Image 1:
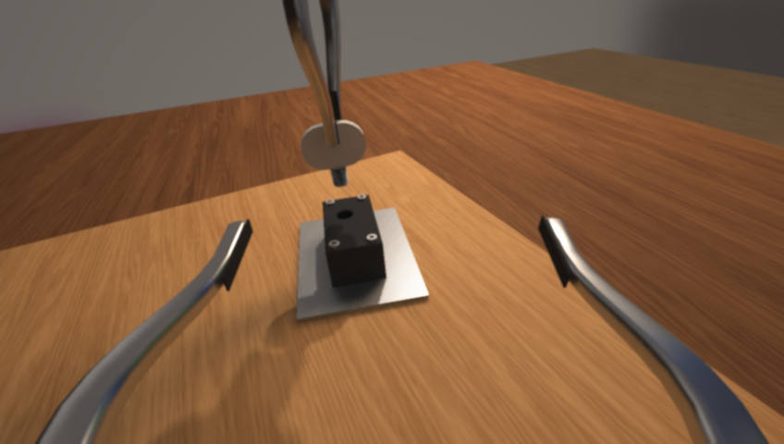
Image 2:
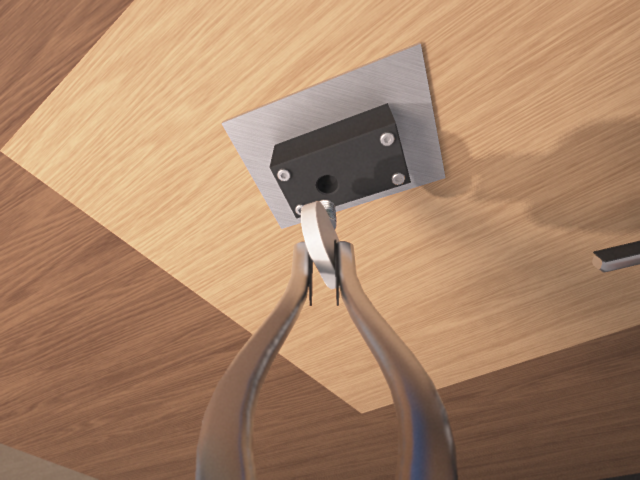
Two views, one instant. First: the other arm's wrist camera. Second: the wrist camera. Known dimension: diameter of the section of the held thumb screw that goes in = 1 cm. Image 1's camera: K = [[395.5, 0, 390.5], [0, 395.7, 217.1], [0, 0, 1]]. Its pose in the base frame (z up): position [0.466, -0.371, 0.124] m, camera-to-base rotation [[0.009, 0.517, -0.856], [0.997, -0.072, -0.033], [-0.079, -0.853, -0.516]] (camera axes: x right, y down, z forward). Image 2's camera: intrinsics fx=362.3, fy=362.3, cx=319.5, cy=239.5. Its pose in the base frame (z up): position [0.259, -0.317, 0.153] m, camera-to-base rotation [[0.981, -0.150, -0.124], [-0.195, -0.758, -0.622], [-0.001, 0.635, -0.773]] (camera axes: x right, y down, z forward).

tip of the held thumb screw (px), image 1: [341, 183]
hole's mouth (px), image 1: [344, 214]
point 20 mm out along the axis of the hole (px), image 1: [340, 186]
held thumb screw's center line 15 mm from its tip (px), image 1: [336, 161]
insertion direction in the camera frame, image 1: [0.08, 0.85, 0.52]
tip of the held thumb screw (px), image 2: [324, 208]
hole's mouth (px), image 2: [327, 185]
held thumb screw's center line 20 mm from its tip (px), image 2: [325, 237]
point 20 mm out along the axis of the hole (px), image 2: [328, 207]
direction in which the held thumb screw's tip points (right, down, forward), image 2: [0.00, -0.67, 0.75]
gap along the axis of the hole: 21 mm
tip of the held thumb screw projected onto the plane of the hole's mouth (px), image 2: [324, 184]
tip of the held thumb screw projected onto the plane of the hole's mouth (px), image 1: [346, 213]

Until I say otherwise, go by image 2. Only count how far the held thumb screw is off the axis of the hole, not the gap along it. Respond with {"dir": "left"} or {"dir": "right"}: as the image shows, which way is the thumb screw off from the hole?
{"dir": "left"}

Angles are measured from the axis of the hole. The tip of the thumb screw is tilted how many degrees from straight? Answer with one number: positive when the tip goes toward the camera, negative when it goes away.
+2.3°

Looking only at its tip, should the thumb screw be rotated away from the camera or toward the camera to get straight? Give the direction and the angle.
Away from the camera, 2.3°

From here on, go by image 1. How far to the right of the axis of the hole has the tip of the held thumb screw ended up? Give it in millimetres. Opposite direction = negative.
1

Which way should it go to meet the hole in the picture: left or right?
Left

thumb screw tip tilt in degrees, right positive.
2.2

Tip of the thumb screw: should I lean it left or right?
Left.
